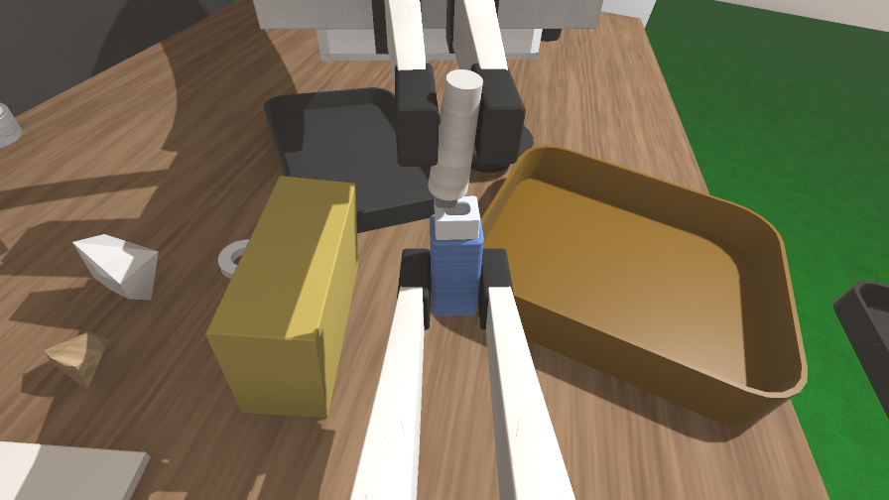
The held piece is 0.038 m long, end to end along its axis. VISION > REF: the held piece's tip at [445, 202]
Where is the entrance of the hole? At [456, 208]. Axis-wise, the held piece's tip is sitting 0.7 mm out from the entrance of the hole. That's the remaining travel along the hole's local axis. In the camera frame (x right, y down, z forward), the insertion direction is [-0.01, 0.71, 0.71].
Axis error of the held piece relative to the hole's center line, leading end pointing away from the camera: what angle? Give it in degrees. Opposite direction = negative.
7
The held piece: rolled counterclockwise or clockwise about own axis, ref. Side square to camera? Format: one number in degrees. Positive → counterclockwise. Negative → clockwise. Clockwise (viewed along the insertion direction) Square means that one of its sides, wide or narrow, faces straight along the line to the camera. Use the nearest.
11
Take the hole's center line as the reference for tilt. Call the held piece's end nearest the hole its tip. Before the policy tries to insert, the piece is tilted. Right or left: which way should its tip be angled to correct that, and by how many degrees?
Right, 6 degrees
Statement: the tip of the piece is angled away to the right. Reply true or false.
false
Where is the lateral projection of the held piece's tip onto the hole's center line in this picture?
[456, 206]
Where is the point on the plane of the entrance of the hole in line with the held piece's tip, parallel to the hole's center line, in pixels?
[445, 204]
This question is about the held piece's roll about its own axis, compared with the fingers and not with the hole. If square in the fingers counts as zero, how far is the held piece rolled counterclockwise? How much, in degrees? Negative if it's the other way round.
0
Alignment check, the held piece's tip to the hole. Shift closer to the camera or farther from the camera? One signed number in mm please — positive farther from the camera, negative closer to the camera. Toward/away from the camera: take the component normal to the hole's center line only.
-1.7
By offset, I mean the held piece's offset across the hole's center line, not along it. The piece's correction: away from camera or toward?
Toward the camera.
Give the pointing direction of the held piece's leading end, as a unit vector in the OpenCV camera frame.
[-0.11, 0.61, 0.79]
